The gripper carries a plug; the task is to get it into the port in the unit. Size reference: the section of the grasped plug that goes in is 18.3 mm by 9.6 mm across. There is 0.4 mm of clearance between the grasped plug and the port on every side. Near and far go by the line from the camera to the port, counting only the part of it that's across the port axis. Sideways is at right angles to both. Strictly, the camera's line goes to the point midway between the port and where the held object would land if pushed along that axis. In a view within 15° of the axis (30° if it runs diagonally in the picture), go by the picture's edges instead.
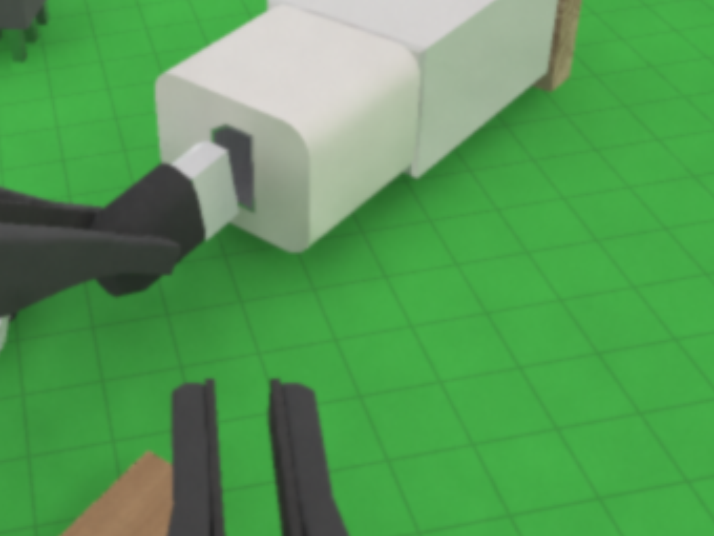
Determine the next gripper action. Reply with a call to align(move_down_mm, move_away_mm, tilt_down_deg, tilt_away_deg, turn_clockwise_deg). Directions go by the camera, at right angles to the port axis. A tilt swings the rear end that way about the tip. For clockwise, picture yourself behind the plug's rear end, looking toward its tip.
align(0.4, -0.9, -4, -8, 0)
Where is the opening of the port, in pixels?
(232, 165)
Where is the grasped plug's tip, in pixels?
(217, 173)
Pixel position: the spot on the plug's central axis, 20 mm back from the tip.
(153, 226)
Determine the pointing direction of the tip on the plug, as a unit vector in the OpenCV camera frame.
[0.71, -0.56, 0.42]
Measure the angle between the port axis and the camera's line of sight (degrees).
53°
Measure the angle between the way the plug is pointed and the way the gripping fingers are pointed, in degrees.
45°
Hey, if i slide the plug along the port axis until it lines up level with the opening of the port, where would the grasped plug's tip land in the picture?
(229, 165)
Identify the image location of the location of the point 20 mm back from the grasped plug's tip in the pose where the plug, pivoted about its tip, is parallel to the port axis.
(154, 217)
